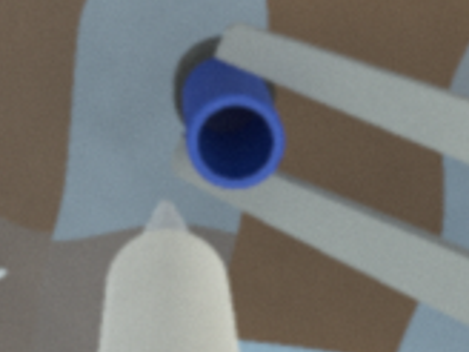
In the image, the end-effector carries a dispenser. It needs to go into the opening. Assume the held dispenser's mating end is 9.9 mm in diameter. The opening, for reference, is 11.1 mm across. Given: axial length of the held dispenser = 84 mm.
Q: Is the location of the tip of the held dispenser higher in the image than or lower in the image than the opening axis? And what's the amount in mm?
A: 3.4 mm lower

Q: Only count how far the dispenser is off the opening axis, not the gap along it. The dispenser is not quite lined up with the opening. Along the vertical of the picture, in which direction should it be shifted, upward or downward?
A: Upward
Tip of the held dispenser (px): (165, 207)
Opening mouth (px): (235, 142)
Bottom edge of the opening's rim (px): (235, 180)
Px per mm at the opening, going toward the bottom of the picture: 6.8
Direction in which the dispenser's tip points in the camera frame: [0.00, -0.14, 0.99]
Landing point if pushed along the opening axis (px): (164, 165)
